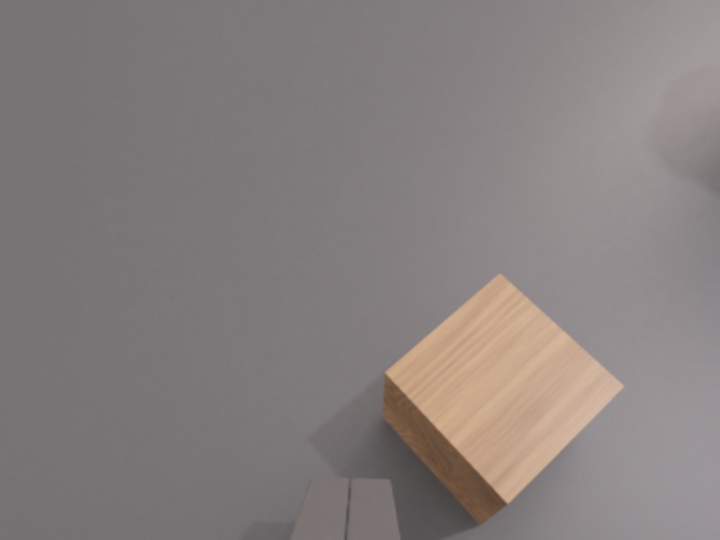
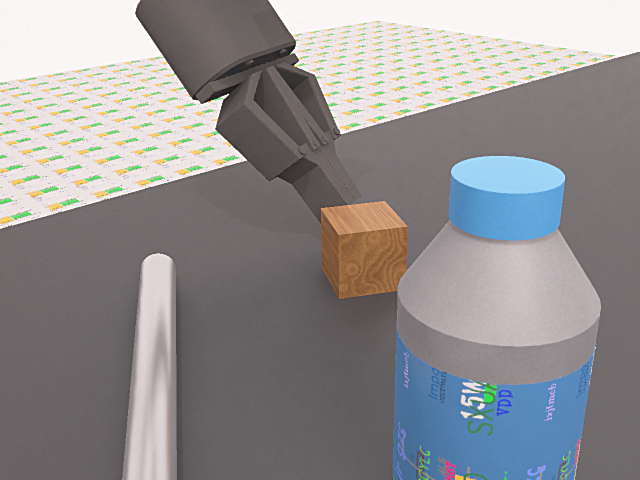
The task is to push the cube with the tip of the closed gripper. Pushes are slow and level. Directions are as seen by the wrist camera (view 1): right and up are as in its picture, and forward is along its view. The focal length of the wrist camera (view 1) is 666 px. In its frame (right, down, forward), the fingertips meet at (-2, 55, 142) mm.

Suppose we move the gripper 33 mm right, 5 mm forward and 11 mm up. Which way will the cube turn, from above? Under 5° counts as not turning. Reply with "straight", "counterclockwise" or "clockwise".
counterclockwise

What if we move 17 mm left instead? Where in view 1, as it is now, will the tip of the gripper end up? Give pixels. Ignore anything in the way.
(271, 528)
